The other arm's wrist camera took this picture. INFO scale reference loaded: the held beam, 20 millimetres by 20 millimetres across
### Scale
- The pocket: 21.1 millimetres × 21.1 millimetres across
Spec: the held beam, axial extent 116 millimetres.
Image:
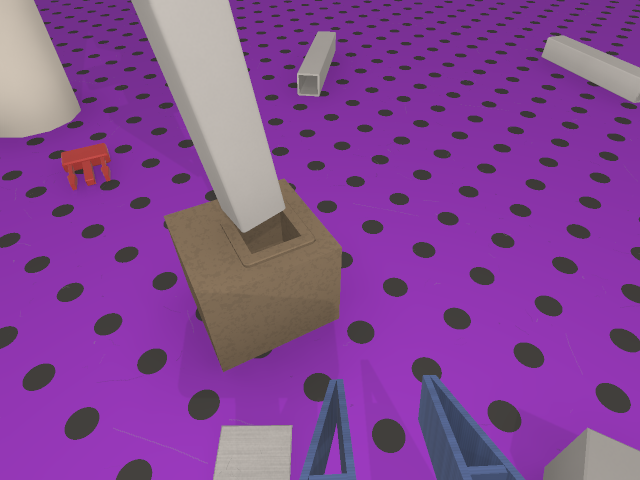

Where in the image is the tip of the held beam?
[253, 207]

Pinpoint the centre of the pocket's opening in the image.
[266, 229]

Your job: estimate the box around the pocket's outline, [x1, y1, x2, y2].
[232, 206, 301, 254]

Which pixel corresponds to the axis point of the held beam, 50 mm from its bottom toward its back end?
[211, 91]

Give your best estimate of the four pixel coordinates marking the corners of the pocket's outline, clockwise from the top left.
[232, 222], [279, 206], [301, 235], [251, 254]

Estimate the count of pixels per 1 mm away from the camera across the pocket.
1.6

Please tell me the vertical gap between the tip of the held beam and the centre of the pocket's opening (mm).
7.2 mm

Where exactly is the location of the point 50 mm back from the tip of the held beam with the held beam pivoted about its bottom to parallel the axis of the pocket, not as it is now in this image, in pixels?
[233, 85]

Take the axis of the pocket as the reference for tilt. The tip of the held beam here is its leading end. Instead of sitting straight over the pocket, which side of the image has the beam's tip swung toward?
Right

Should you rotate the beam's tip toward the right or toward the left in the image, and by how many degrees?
Toward the left, 8°

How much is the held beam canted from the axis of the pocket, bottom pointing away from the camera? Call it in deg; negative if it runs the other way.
3

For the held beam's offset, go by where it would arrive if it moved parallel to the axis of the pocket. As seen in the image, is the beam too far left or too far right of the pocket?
Too far left

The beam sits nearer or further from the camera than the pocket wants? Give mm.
Further, 5.7 mm.

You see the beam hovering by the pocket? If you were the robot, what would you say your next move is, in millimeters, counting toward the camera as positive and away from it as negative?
+5.7 mm

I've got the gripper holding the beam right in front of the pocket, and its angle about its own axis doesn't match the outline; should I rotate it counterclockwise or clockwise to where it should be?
Rotate it 7° clockwise.

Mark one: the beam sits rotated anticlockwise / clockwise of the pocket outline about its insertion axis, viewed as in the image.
anticlockwise
